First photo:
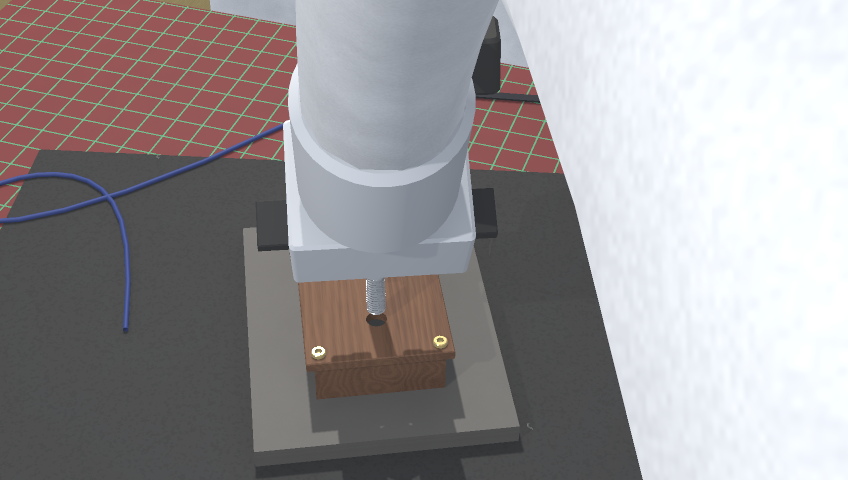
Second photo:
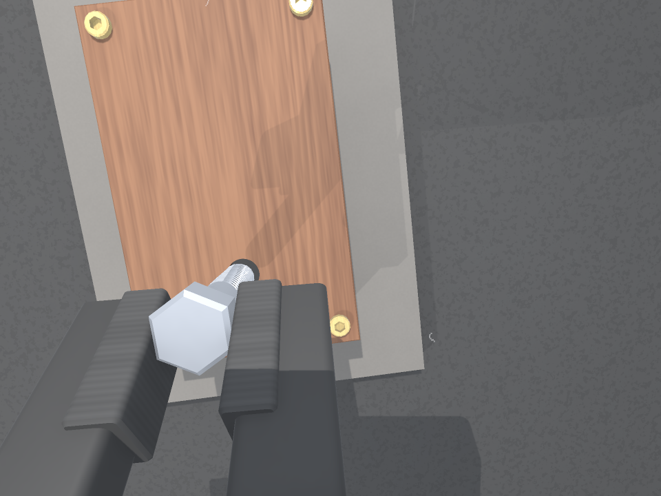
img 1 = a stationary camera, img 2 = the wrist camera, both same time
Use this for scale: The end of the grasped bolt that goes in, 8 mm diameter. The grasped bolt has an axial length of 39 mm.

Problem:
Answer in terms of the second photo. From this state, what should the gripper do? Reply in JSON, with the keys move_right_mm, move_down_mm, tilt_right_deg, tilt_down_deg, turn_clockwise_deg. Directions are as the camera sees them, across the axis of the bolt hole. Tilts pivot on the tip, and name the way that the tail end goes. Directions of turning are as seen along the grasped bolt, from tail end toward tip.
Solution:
{"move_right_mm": 0.0, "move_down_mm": 0.3, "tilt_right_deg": 0, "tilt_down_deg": 0, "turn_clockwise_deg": 0}
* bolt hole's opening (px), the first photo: (376, 319)
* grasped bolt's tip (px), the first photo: (376, 308)
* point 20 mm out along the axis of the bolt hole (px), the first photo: (375, 283)
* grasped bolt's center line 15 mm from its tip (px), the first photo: (375, 282)
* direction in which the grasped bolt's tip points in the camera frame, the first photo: [0.00, 0.77, 0.64]
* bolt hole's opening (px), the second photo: (243, 274)
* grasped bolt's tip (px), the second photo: (239, 278)
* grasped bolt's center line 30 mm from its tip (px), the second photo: (206, 316)
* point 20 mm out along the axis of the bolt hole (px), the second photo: (227, 294)
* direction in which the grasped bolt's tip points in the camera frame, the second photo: [-0.03, -0.14, 0.99]
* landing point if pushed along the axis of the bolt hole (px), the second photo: (243, 273)
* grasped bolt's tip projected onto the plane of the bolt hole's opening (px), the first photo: (376, 318)
